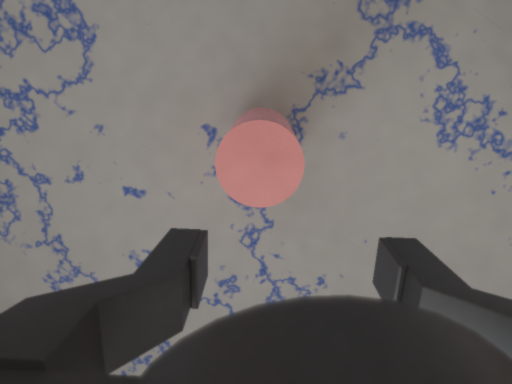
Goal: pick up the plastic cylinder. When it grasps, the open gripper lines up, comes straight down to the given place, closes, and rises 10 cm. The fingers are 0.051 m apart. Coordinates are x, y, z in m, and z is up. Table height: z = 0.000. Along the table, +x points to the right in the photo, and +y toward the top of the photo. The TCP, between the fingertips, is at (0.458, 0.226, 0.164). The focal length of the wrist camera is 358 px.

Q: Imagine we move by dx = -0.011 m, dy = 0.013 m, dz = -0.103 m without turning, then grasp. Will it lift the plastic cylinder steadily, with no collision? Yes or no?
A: Yes

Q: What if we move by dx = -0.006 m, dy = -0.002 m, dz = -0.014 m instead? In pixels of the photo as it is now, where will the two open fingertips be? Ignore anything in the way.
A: (196, 239) and (344, 245)

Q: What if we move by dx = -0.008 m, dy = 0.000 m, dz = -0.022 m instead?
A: (195, 225) and (335, 231)

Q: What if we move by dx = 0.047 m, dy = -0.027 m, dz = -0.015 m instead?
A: (345, 302) and (485, 308)
